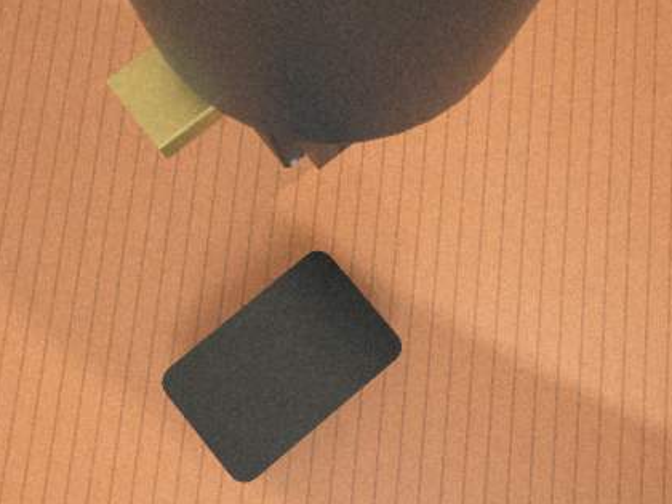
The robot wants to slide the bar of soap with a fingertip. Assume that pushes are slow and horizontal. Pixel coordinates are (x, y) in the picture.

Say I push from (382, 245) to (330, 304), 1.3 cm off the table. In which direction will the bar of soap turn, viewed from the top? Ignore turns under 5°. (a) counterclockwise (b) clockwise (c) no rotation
c
